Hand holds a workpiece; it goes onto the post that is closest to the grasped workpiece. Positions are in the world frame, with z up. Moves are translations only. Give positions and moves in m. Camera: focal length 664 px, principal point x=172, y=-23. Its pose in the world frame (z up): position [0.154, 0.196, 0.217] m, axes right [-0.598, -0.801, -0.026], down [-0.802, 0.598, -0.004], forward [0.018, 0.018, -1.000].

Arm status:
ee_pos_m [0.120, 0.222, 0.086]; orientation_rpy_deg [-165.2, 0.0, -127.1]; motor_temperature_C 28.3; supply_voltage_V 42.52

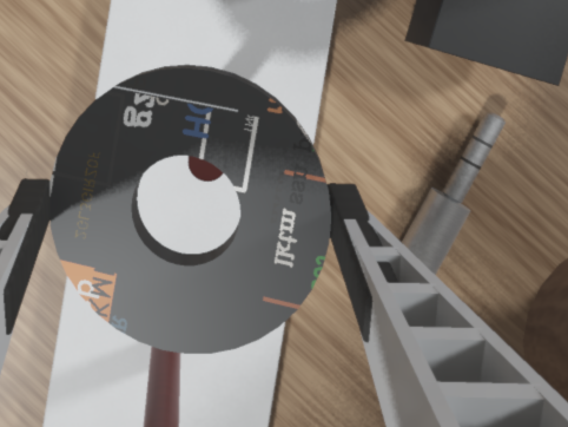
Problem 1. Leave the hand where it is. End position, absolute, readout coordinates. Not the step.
[0.120, 0.222, 0.086]
